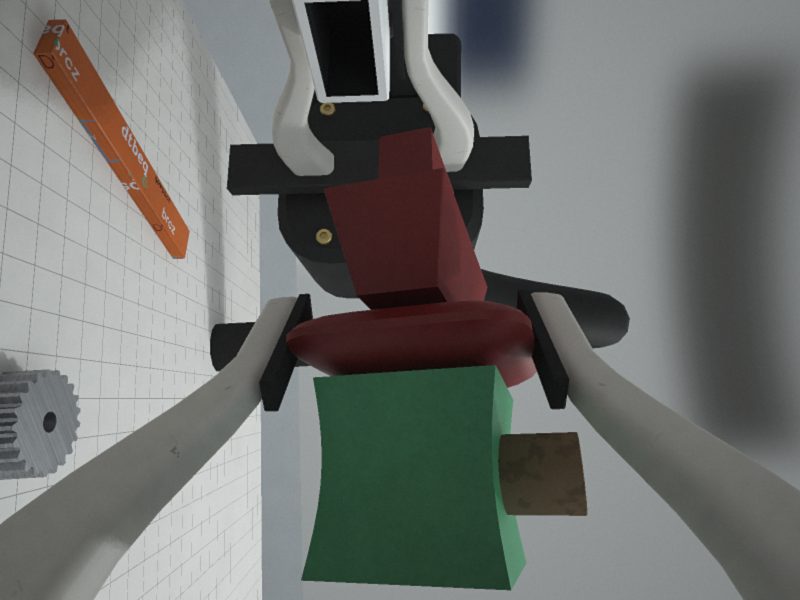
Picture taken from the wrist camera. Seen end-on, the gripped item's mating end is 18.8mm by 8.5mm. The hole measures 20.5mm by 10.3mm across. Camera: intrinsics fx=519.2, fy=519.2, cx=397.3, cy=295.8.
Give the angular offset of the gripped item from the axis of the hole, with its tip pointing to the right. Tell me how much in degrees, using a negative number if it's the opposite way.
0

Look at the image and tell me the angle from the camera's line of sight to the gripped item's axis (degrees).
55°

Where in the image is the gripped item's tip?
[419, 164]

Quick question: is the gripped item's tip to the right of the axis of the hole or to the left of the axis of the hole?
Right

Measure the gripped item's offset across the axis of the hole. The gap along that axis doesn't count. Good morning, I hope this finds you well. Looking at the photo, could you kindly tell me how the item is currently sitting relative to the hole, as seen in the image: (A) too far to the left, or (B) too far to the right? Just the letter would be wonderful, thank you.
B

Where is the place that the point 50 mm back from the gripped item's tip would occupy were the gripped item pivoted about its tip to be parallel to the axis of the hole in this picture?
[425, 464]

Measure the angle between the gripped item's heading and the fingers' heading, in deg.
43°

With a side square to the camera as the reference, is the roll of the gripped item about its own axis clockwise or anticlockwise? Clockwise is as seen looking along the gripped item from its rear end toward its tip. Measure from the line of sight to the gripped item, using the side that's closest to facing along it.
Anticlockwise

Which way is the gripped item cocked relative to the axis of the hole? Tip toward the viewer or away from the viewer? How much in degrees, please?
Toward, 1°

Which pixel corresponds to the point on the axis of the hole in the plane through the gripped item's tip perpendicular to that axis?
[340, 141]

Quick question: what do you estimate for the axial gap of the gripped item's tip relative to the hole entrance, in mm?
19.2 mm

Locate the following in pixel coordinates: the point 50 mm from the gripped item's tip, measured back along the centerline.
[425, 465]

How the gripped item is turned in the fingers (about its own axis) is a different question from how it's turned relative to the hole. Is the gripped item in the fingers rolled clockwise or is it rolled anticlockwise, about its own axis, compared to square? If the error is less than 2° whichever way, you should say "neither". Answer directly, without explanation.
Anticlockwise

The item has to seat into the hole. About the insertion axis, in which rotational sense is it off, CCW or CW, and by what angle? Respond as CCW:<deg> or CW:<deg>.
CCW:14

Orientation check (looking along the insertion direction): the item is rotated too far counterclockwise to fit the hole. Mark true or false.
True

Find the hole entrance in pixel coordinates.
[345, 53]

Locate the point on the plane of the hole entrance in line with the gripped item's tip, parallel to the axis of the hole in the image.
[417, 79]

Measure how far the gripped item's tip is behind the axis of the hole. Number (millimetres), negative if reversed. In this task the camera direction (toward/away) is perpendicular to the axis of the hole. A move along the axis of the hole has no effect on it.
5.5

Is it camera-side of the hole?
No.

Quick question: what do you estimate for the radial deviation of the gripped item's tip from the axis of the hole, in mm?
14.5 mm
